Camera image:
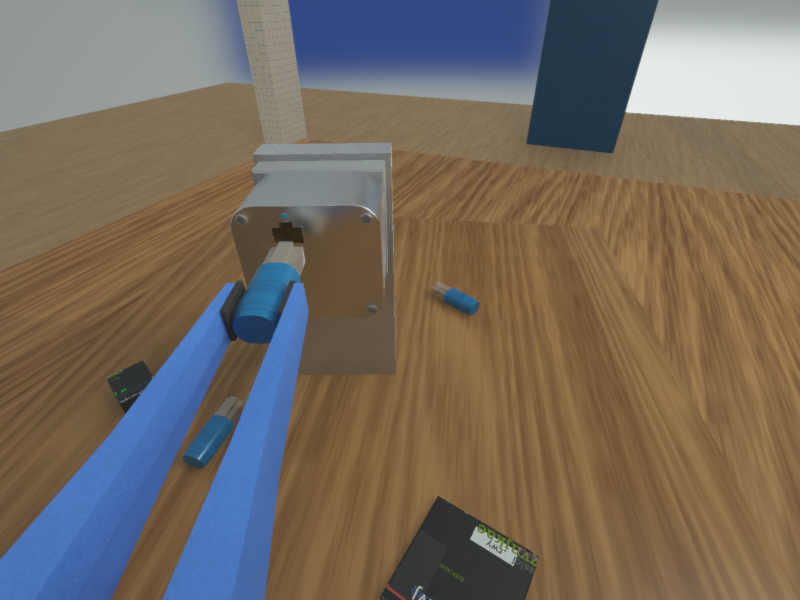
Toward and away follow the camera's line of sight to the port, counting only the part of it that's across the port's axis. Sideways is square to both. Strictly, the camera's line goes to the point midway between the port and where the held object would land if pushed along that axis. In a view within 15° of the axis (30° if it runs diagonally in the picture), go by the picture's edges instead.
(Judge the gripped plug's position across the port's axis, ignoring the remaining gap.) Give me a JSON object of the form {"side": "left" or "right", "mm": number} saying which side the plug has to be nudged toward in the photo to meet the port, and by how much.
{"side": "left", "mm": 3.2}

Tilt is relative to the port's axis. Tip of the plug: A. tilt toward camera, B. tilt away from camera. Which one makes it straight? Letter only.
B

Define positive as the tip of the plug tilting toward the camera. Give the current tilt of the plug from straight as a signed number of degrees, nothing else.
1.6
